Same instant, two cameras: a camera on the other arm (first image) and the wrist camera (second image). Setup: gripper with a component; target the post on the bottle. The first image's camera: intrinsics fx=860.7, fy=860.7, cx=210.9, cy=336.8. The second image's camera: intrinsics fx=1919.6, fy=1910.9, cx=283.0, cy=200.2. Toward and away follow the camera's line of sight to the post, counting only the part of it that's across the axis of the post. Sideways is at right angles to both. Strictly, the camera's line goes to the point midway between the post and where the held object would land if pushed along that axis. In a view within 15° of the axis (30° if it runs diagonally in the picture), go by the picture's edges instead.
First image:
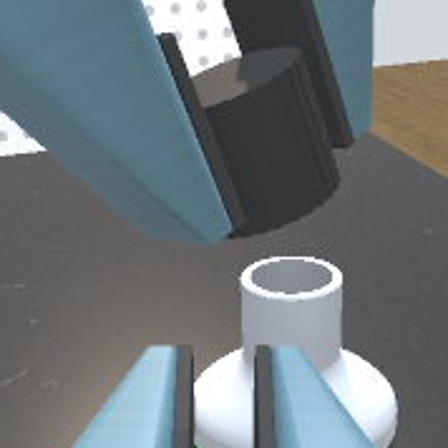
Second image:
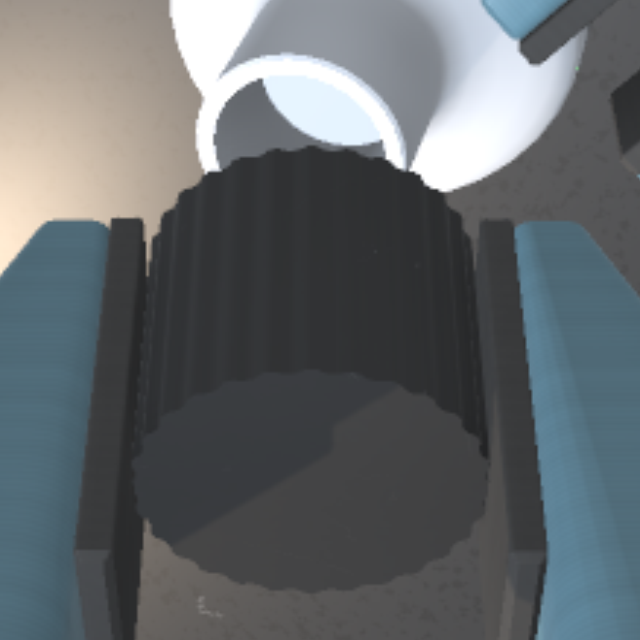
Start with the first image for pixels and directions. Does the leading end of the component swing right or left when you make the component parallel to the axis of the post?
left
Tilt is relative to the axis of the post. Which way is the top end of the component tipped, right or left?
It's tipped left.
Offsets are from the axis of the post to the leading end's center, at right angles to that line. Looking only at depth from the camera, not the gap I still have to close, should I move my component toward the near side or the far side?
Toward the far side.
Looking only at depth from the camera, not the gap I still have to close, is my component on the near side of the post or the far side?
It's on the near side.
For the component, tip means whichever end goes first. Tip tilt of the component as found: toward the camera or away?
As found, the tip is tilted 3° away from the camera.
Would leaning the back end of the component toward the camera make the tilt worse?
Yes
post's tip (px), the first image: (291, 275)
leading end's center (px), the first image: (269, 201)
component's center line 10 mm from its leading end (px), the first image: (246, 138)
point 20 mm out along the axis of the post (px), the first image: (291, 151)
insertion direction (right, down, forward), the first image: [0.04, 0.88, 0.48]
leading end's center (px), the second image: (311, 265)
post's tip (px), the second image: (299, 153)
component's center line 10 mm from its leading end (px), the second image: (311, 377)
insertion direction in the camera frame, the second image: [0.26, -0.52, 0.82]
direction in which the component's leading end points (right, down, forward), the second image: [0.01, -0.69, 0.72]
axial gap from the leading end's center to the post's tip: 13.5 mm
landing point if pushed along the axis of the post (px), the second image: (357, 165)
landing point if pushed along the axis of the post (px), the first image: (270, 284)
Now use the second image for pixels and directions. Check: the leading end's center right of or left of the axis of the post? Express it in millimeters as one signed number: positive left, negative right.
-4.3
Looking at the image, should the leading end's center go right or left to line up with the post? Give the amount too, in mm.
4.3 mm left
